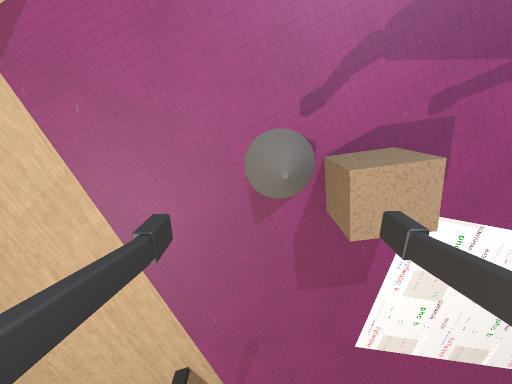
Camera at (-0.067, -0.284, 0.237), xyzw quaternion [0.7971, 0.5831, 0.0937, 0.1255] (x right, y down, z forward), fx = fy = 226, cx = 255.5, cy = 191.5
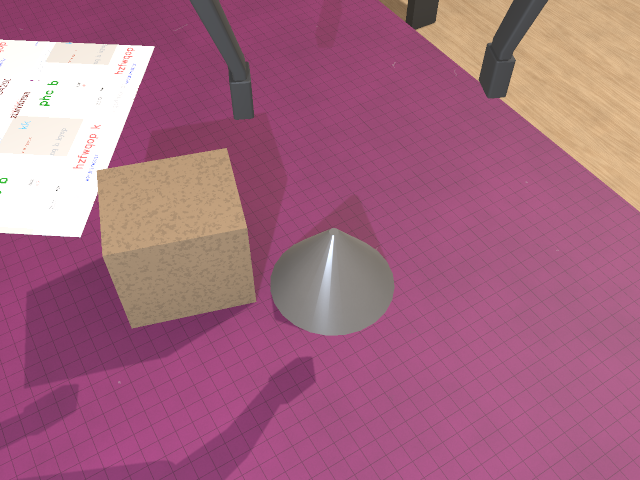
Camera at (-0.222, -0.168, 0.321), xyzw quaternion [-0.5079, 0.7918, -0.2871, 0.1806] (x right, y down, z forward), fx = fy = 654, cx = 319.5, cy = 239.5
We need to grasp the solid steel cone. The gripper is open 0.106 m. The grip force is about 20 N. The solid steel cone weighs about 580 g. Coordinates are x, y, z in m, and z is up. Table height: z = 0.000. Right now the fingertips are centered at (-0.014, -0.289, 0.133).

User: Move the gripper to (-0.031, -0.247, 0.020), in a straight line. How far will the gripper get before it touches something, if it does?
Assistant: About 0.071 m

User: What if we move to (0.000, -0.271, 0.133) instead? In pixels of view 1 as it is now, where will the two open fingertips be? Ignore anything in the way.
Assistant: (215, 241) and (419, 239)

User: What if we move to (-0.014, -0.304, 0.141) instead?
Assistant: (136, 243) and (358, 241)

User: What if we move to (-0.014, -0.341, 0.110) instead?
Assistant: (107, 233) and (277, 231)
